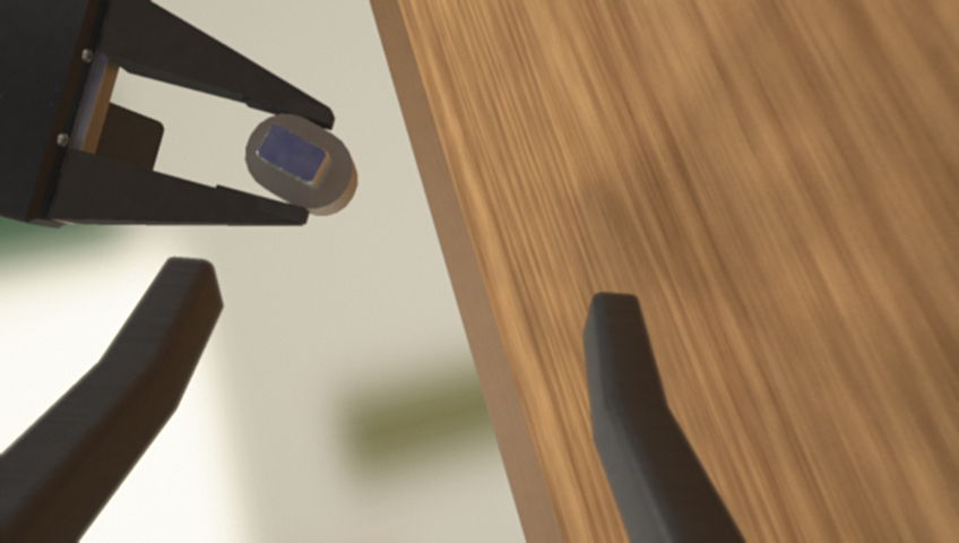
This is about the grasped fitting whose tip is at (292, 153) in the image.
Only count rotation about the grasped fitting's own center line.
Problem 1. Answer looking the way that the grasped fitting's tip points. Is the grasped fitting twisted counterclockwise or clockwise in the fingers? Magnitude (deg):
counterclockwise, 13 degrees
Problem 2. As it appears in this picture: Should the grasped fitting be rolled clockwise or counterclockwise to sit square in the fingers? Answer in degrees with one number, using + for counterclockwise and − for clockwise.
13
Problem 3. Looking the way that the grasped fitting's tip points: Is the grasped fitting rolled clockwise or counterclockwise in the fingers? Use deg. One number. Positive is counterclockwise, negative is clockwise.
13
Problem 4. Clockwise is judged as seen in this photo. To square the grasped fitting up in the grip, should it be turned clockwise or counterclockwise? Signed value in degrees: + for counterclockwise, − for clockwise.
13
